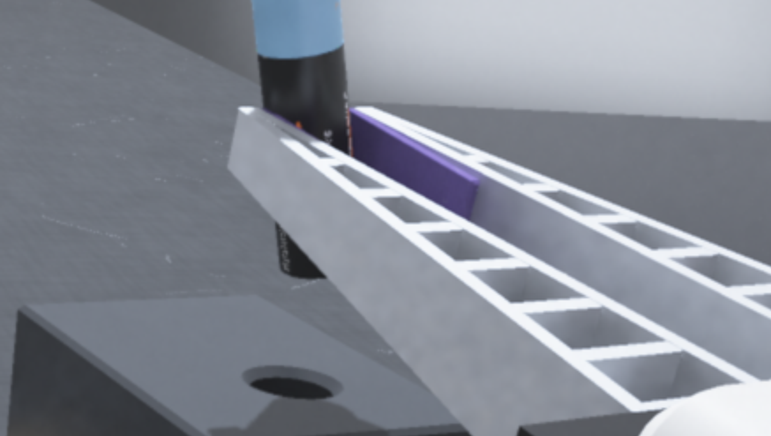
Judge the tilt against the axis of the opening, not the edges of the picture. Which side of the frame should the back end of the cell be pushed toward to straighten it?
Right

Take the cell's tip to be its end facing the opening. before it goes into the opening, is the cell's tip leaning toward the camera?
no

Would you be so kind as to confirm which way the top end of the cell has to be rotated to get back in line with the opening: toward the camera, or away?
Away

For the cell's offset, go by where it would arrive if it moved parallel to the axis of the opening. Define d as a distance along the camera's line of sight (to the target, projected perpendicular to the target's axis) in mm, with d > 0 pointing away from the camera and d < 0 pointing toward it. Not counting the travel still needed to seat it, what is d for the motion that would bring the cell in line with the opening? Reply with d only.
3.4

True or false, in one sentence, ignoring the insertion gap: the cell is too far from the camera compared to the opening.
False, it is not too far from the camera.

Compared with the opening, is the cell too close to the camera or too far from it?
Too close

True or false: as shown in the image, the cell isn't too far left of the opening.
True

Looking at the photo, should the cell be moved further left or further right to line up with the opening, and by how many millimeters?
Further left, 2.3 mm

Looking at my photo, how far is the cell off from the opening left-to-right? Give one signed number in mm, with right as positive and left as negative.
+2.3 mm
